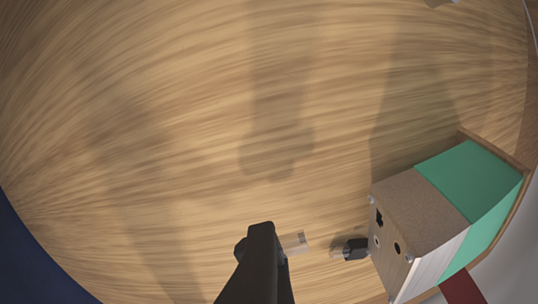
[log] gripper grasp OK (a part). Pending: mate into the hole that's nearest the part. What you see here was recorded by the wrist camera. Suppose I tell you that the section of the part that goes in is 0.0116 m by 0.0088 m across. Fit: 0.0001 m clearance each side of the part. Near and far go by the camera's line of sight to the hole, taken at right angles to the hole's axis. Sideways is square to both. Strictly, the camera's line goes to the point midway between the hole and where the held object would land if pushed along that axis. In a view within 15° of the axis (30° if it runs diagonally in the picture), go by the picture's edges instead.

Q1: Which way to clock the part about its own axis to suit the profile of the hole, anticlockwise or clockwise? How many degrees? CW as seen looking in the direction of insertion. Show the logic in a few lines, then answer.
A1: Across its tip, its midline runs from (304, 232) to (309, 247)
Matched to the hole, that would run from (304, 234) to (308, 246)
So it's rolled about 11° anticlockwise
Answer: clockwise, 11°
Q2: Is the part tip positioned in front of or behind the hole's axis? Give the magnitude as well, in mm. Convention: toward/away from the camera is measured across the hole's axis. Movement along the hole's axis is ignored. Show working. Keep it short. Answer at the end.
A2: Tip at (306, 240), hole at (378, 218)
Gap along the axis ≈ 43.2 mm
Pushed straight in, it lands at (380, 214)
Its miss has a component of 2.8 px toward the viewer
Scale that way ≈ 0.57 px/mm
Offset = 2.8 / 0.57 = 4.9 mm
Answer: in front, 4.9 mm
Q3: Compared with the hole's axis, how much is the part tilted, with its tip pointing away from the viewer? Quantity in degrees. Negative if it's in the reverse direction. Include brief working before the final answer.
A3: If it were straight, the part would be seen about 92° from end-on
It's seen about 92° from end-on
Its rear end leans 92 - 92 = 0°
Answer: 0
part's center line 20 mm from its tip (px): (271, 249)
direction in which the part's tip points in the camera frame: [0.95, -0.30, -0.08]
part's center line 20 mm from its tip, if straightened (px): (271, 249)
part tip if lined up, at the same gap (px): (307, 243)
